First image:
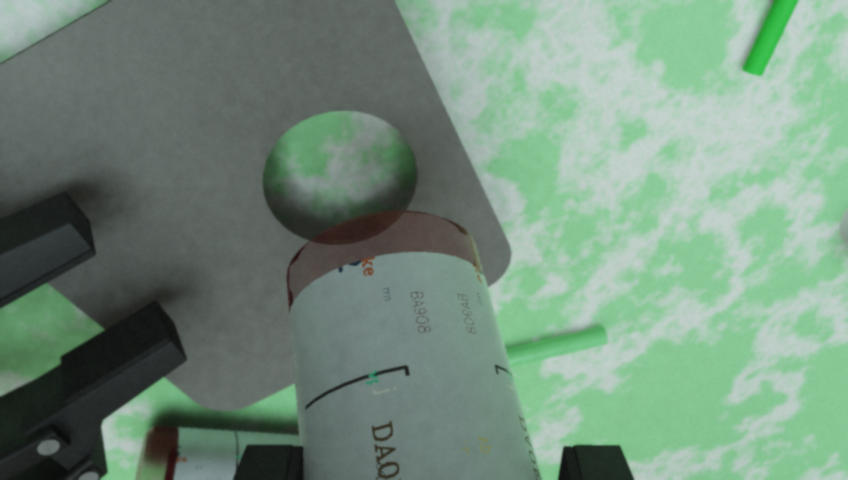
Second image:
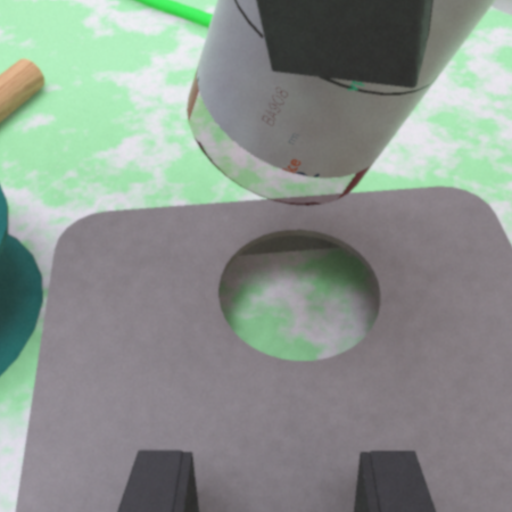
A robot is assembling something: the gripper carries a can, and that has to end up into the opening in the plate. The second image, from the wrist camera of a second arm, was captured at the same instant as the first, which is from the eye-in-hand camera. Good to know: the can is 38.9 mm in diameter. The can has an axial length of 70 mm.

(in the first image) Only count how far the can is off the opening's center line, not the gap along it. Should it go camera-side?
No.

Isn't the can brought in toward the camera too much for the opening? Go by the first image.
Yes

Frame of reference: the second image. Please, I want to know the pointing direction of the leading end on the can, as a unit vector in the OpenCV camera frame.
[-0.33, 0.51, 0.80]

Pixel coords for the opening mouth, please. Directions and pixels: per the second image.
[299, 289]

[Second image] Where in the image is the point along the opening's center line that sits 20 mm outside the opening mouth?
[304, 238]

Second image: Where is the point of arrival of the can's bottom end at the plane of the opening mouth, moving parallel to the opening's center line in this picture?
[273, 271]

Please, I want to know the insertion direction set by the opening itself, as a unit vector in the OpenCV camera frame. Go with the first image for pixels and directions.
[-0.22, -0.58, 0.78]

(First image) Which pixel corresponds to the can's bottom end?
[381, 261]

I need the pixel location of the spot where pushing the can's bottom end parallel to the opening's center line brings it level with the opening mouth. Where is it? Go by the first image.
[352, 155]

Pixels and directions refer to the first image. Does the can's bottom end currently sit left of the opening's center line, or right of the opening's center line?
right

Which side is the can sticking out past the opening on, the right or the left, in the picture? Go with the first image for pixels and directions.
right

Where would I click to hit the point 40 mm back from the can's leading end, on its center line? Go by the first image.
[417, 457]

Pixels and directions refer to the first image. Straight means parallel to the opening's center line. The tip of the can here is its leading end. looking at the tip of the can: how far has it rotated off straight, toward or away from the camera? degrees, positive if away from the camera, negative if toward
-19°

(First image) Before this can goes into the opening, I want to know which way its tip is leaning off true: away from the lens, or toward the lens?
Toward the lens

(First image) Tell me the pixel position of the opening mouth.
[342, 182]

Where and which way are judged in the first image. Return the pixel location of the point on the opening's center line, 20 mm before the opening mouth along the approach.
[351, 224]

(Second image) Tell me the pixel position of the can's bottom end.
[277, 133]

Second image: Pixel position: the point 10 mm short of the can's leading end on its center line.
[295, 98]
